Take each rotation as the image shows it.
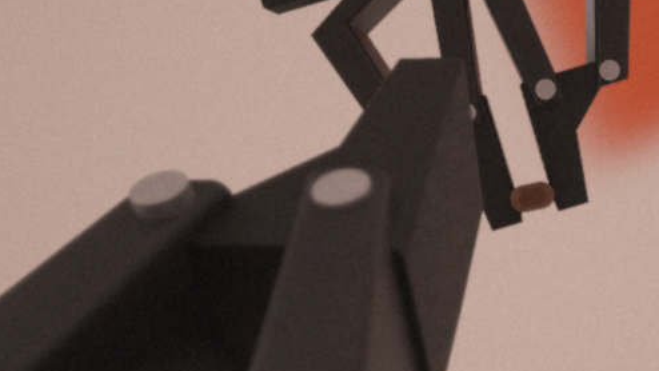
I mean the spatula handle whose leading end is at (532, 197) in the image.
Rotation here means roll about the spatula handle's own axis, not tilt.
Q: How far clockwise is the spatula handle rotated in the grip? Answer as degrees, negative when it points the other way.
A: +4.8
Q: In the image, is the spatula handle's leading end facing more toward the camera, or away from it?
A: toward
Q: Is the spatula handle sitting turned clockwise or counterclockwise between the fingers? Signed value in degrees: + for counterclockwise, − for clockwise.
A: -4.8
